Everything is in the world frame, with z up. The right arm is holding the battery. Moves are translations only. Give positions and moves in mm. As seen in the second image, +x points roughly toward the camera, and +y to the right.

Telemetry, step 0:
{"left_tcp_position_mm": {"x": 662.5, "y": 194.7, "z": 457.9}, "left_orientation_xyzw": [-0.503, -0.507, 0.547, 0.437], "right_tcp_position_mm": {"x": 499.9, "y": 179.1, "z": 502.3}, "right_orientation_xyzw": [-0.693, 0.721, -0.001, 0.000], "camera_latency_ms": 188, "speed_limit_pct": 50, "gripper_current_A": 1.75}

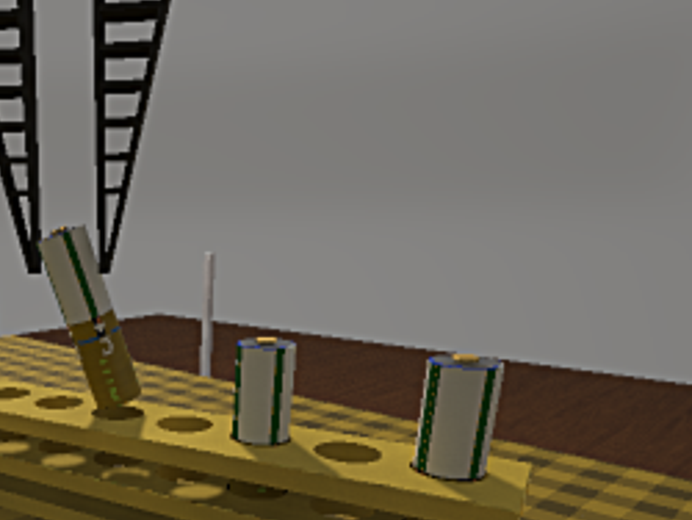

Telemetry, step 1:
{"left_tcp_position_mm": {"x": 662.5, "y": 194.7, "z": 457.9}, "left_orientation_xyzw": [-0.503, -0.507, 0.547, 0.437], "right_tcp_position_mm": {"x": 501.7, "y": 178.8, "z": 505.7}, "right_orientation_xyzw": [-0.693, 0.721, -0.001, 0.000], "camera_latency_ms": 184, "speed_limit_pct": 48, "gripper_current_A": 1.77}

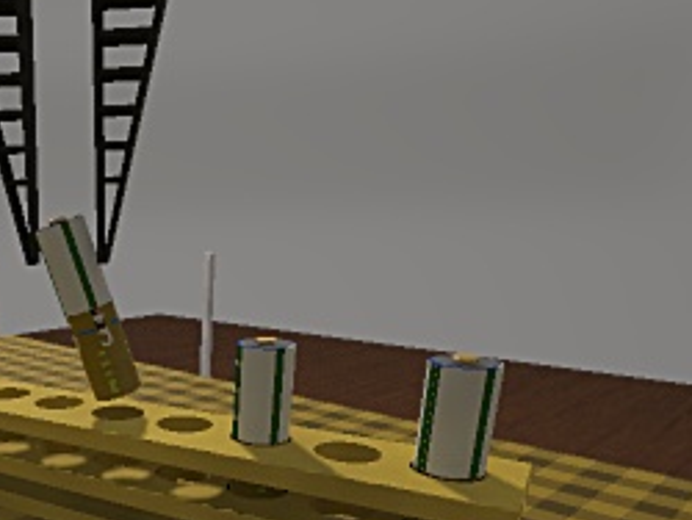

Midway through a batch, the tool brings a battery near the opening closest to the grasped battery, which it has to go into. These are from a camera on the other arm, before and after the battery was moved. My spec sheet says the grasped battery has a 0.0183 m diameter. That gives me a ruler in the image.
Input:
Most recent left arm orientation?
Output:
[-0.503, -0.507, 0.547, 0.437]

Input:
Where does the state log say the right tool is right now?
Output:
{"x": 501.7, "y": 178.8, "z": 505.7}

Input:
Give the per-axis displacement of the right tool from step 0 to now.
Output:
{"x": 1.8, "y": -0.3, "z": 3.4}

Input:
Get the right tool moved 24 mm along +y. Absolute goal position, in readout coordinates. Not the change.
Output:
{"x": 501.7, "y": 202.8, "z": 505.7}
